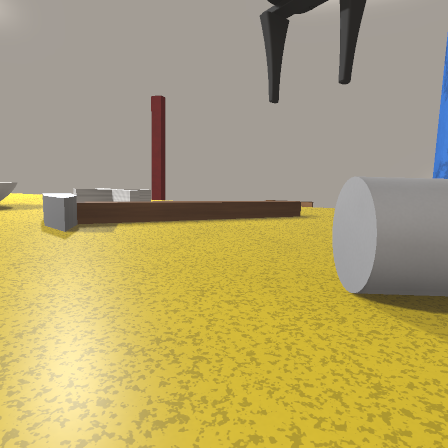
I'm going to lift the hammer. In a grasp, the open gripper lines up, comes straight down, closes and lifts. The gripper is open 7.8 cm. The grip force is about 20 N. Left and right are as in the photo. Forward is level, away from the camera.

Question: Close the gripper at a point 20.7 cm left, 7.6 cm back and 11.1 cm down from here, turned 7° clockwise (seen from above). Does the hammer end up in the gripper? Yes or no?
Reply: No
